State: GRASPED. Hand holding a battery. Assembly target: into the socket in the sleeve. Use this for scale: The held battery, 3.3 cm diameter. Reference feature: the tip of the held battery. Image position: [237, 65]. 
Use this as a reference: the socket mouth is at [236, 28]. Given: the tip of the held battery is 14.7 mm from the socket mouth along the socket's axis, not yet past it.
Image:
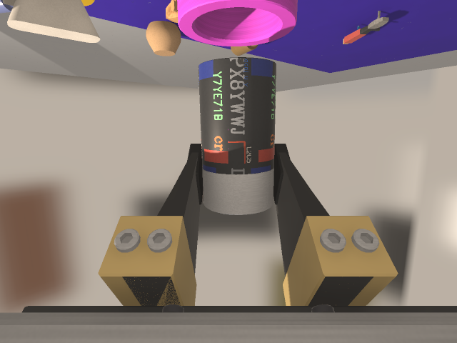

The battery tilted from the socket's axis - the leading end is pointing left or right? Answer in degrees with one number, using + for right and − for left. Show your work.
Leading end at [237, 65]
50 mm back along its center line: [238, 179]
If it were straight, that would be at [237, 180]
The difference has a component of 0.9 px right
At about 2.15 px/mm, that's 0.9 / 2.15 = 0.4 mm
Its rear end leans asin(0.4 / 50) = 0° that way
Answer: 0
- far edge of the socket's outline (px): [236, 42]
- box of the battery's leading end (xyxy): [198, 56, 276, 72]
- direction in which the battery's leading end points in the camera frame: [-0.02, -0.98, -0.21]
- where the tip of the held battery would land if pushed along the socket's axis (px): [237, 28]
